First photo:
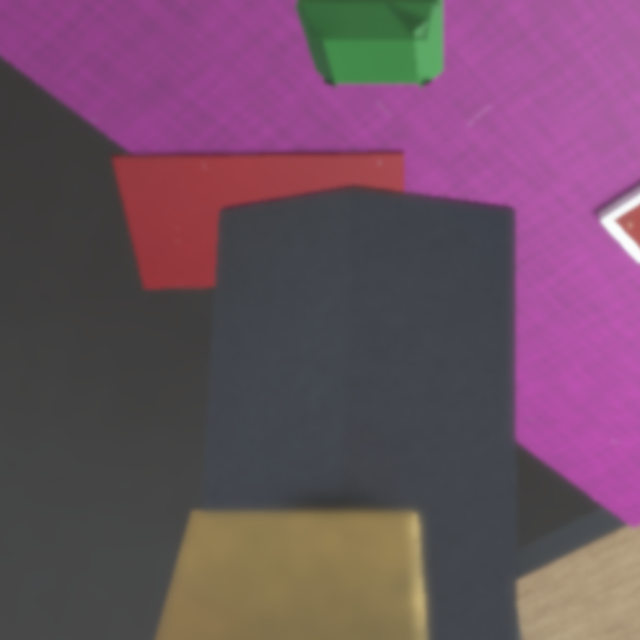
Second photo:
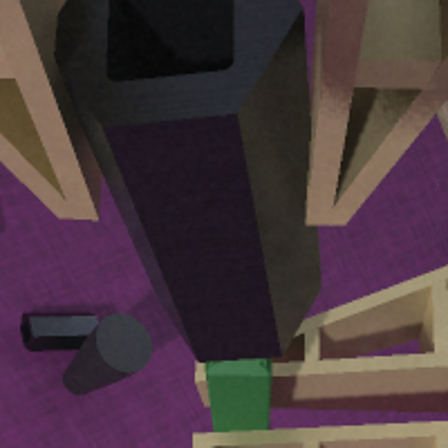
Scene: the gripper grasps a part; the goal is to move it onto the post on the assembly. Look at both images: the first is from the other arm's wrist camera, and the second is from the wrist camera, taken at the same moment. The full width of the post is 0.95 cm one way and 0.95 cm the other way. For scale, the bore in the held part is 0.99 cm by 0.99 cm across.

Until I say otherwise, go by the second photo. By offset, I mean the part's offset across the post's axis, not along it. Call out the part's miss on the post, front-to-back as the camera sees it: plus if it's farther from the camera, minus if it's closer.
-0.7 mm
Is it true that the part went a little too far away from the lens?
No
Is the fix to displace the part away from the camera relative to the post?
Yes
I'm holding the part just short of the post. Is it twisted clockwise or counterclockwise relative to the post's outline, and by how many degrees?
Counterclockwise, 2 degrees.
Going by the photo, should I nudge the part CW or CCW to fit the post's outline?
Nudge it 2° CW.
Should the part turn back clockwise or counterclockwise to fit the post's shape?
clockwise
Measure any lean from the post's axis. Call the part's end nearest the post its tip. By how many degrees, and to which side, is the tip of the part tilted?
7° to the right
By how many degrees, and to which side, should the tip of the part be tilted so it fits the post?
7° to the left
